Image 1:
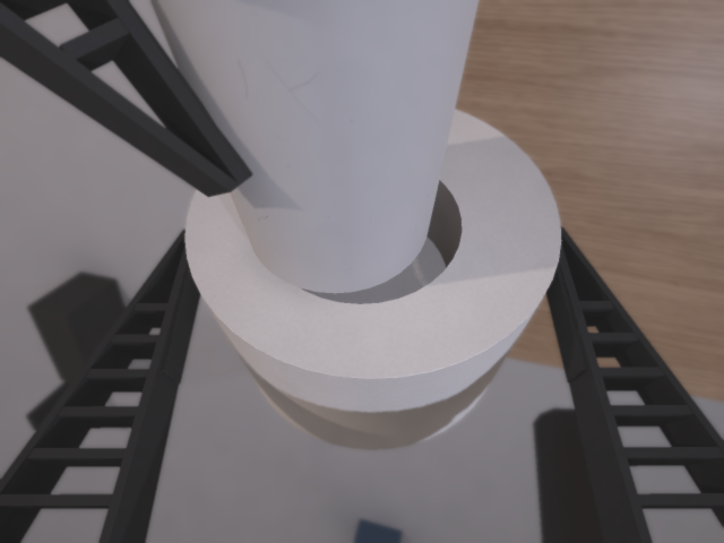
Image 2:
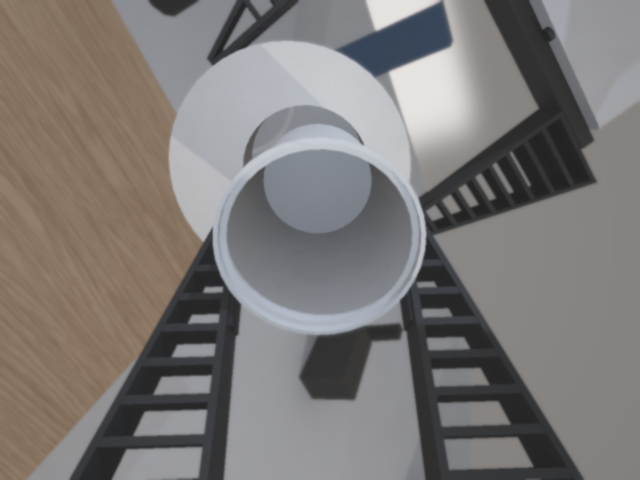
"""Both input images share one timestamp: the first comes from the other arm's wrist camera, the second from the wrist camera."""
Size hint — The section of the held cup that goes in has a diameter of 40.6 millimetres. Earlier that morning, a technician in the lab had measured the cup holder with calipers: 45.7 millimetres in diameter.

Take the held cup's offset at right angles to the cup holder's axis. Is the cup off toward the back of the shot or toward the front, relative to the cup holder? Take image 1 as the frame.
Toward the front
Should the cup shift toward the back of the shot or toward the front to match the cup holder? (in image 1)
Toward the back
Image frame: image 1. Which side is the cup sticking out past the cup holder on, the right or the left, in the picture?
left
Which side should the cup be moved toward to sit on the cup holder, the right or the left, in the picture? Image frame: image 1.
right
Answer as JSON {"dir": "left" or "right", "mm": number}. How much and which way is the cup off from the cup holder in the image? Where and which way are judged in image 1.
{"dir": "left", "mm": 5.3}
